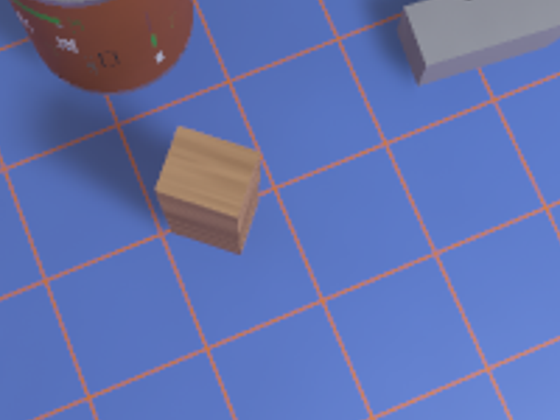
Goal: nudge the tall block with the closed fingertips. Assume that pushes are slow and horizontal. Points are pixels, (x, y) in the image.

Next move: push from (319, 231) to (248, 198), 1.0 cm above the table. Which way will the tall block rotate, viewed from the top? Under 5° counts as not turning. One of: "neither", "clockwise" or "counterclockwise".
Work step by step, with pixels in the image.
In the image, it goes mostly left.
The center of mass is at (211, 195). Projected to the push's height, it's at (214, 211).
The push's line passes above the center of mass.
Pushing left, above the center of mass, turns it counterclockwise.
Answer: counterclockwise
